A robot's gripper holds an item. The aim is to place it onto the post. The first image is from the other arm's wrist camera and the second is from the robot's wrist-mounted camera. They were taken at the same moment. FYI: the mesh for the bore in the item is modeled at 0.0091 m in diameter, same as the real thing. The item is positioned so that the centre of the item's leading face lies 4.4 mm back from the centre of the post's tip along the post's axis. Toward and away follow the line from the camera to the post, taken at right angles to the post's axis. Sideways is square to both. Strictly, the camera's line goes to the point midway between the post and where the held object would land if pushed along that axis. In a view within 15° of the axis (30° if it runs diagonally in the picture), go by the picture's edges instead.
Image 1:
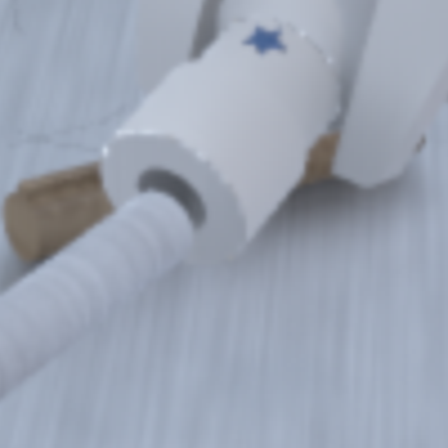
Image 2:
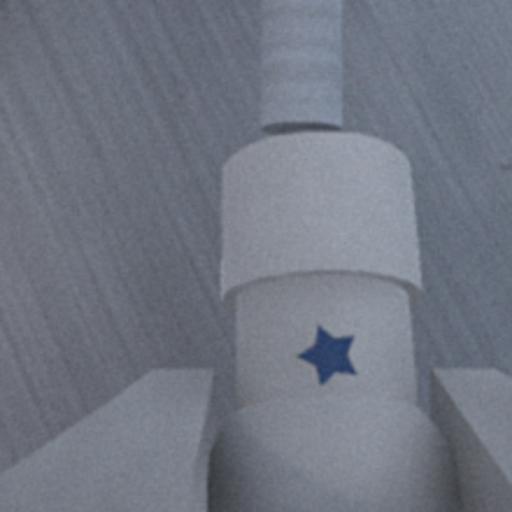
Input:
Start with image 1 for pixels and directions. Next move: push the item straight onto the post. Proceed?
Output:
No. Tilt the item's back end 10° toward the bottom of the picture and 11° to the far side, pivoting on its leading end. Shift the item 1.6 mm toward the bottom of the picture. Then guide it straight on.
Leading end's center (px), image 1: x=171, y=200
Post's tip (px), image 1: x=160, y=226
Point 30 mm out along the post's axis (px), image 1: x=293, y=126
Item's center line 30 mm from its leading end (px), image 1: x=303, y=46
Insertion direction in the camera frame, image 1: [-0.52, 0.42, -0.74]
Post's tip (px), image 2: x=301, y=129
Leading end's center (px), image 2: x=315, y=169
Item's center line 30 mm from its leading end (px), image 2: x=330, y=485
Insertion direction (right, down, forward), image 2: [0.01, -0.97, 0.25]
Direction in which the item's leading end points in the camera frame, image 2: [-0.01, -0.87, 0.49]
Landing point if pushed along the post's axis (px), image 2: x=315, y=128
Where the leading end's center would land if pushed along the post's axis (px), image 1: x=150, y=215
